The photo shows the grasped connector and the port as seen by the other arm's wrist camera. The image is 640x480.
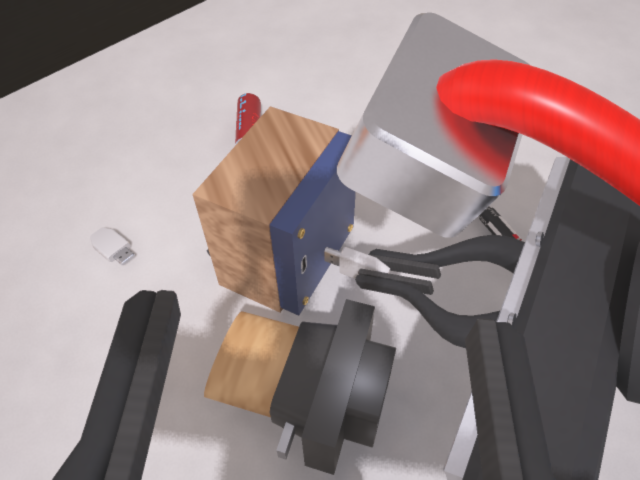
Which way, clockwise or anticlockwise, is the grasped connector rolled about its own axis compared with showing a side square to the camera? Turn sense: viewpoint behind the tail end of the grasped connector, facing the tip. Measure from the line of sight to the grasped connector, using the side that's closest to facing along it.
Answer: clockwise
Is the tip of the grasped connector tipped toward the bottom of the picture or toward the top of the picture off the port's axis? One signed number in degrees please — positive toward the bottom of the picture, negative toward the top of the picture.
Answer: 2
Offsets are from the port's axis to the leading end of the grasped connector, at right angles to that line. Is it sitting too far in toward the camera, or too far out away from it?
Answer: Too far in toward the camera
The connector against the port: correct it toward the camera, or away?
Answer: away
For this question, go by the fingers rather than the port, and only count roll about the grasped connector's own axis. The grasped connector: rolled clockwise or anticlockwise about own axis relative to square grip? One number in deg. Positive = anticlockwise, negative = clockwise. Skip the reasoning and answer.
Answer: 2
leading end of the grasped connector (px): [325, 253]
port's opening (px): [303, 264]
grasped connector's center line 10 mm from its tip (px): [349, 262]
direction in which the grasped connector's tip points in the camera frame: [-0.91, -0.33, 0.26]
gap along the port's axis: 9 mm
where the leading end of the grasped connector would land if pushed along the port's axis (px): [304, 245]
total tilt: 3°
